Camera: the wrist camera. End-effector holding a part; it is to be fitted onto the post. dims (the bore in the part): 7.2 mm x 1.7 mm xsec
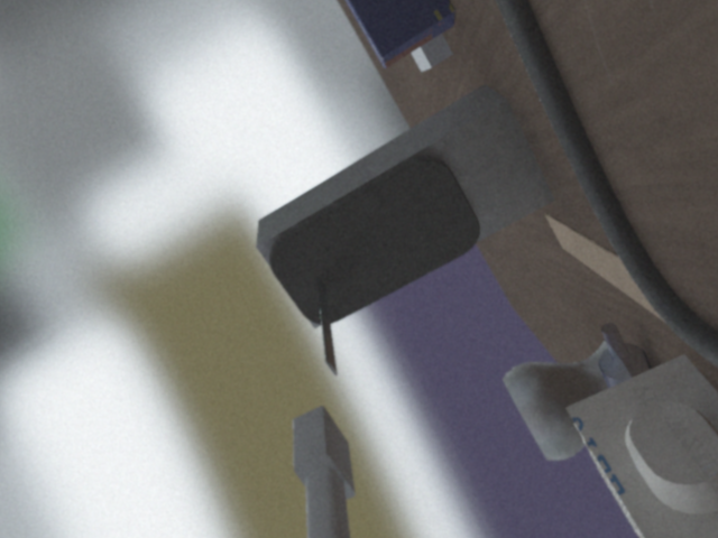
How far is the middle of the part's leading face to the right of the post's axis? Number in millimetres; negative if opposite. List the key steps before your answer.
Leading end at (320, 431), post at (331, 368)
Gap along the axis ≈ 27.6 mm
Pushed straight on, it lands at (316, 372)
Its miss has a component of 15.4 px to the left
Scale that way ≈ 3.2 px/mm
Offset = 15.4 / 3.2 = 4.8 mm
So: -4.8

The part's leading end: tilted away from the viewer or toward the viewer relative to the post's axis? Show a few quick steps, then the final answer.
Leading end at (320, 431)
30 mm back along its center line: (327, 513)
If it were straight, that would be at (327, 516)
The difference has a component of 3.4 px toward the viewer
At about 3.11 px/mm, that's 3.4 / 3.11 = 1.1 mm
Its tail end leans asin(1.1 / 30) = 2° that way, so its leading end points away from the viewer
So: Away

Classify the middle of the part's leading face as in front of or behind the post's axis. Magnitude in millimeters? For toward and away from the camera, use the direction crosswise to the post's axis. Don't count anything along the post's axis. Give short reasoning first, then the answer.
Leading end at (320, 431), post at (331, 368)
Gap along the axis ≈ 27.6 mm
Pushed straight on, it lands at (316, 372)
Its miss has a component of 2.2 px away from the viewer
Scale that way ≈ 2.64 px/mm
Offset = 2.2 / 2.64 = 0.8 mm
So: Behind, 0.8 mm

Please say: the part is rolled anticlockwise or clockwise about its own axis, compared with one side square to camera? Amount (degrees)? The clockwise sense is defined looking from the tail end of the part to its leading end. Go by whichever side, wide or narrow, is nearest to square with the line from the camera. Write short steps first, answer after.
Across its leading end, its midline runs from (305, 438) to (336, 423)
Square to the camera, that would run from (303, 432) to (338, 429)
So it's rolled about 25° anticlockwise
So: Anticlockwise, 25°
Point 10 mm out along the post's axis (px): (333, 388)
